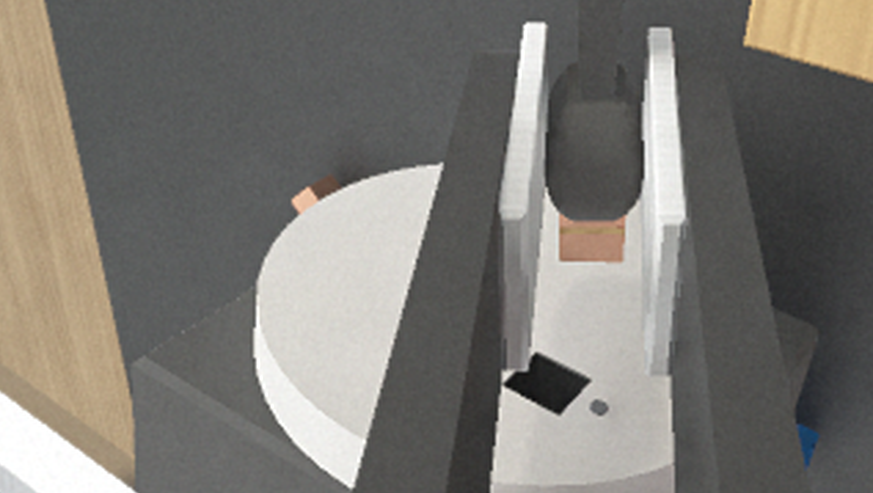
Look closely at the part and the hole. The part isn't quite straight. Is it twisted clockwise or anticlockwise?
anticlockwise
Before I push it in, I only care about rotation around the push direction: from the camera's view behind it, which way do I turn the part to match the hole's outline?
Clockwise
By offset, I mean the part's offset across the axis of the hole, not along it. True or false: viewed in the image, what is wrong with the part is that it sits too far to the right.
True
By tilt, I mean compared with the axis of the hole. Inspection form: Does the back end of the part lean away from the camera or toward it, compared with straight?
The back end leans 7° toward the camera.
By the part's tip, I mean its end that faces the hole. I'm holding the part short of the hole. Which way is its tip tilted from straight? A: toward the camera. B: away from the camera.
B
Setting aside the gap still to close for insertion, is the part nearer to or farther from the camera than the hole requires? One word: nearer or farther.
farther
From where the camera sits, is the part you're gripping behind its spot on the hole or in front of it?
Behind
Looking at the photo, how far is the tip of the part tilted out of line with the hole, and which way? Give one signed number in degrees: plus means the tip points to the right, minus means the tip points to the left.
7°
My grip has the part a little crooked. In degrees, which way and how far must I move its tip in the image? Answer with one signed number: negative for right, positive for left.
7°
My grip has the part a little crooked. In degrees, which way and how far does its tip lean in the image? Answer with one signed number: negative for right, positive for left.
-7°
